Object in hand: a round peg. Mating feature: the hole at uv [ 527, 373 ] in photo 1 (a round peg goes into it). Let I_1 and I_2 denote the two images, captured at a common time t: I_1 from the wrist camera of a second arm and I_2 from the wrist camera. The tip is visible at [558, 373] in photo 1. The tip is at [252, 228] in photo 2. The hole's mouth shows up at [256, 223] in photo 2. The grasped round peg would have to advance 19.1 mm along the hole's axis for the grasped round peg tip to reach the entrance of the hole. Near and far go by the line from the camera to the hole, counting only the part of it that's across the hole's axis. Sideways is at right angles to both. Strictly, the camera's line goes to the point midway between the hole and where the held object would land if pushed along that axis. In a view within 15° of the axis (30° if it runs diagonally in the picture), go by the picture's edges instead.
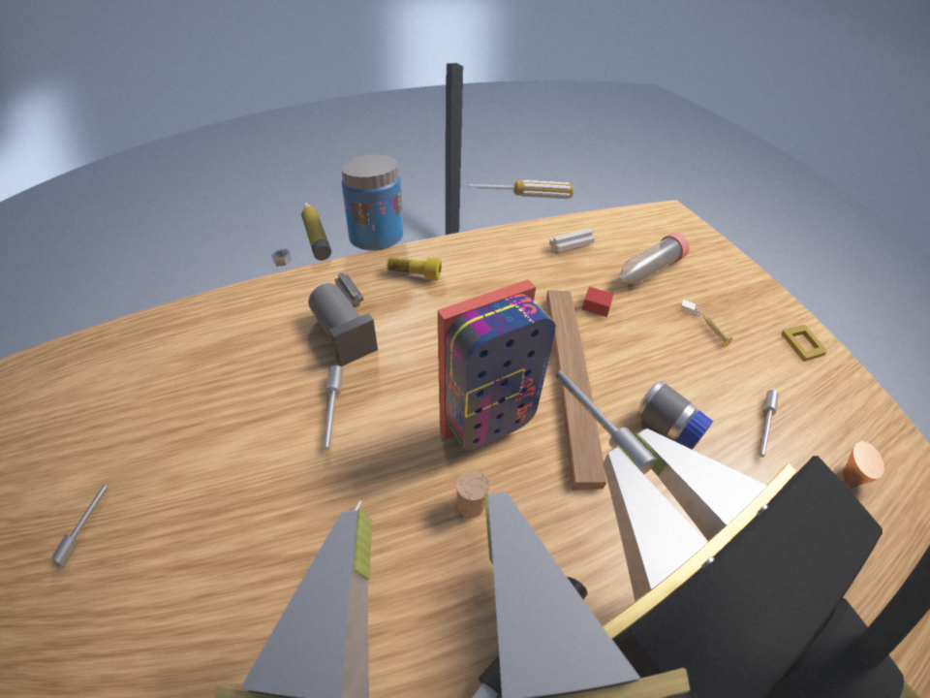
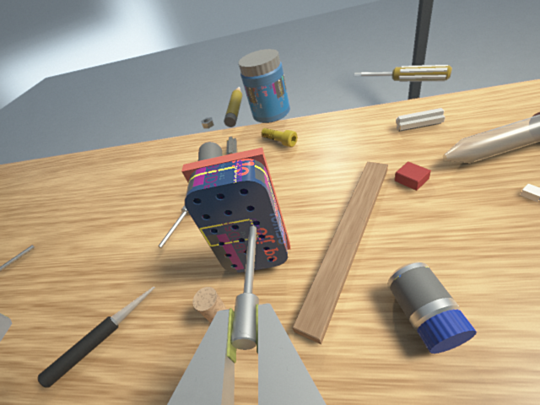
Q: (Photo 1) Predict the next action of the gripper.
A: Tilt the round peg's rear end 6° away from the viewer, pivoting on its tip. Move the round peg 11 mm to the left and 13 mm away from the viewer. Then push it straight in.
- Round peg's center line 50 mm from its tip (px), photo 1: [626, 445]
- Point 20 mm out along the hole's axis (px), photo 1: [550, 399]
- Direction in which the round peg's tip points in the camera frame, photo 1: [-0.46, -0.56, 0.69]
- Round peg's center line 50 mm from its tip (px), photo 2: [246, 312]
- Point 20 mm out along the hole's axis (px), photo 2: [256, 248]
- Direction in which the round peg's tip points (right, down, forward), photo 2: [0.01, -0.64, 0.77]
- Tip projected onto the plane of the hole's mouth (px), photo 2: [252, 204]
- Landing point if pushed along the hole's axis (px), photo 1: [535, 348]
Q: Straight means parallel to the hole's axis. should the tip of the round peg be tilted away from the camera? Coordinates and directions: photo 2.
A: no
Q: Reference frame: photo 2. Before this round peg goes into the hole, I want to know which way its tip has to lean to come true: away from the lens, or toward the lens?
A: Toward the lens
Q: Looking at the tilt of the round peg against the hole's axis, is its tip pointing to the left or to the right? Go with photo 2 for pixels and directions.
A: Right
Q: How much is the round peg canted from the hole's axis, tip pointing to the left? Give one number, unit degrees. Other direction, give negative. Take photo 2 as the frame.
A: -3
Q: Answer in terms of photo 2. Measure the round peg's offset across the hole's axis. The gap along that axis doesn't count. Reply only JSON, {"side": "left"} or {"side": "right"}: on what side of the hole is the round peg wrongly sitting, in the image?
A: {"side": "left"}
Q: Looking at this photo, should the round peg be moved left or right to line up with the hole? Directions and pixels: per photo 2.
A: It should be moved right.
